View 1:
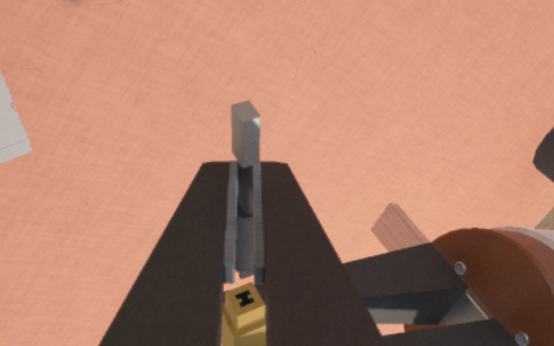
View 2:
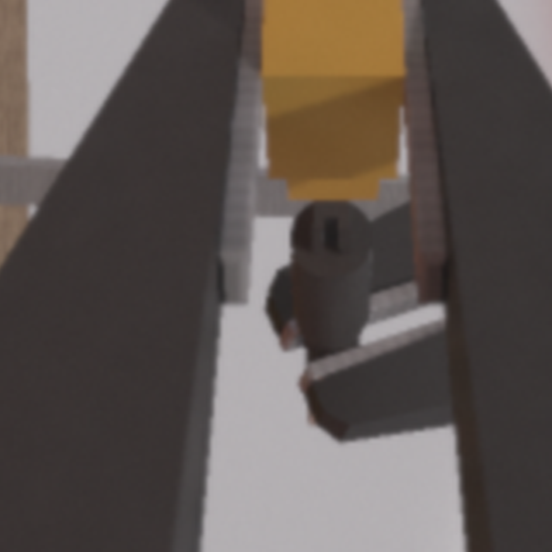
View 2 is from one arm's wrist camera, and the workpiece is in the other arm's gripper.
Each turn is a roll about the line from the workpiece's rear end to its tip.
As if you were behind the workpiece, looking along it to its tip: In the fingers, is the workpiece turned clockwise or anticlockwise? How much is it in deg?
anticlockwise, 25 degrees

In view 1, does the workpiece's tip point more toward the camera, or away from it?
away
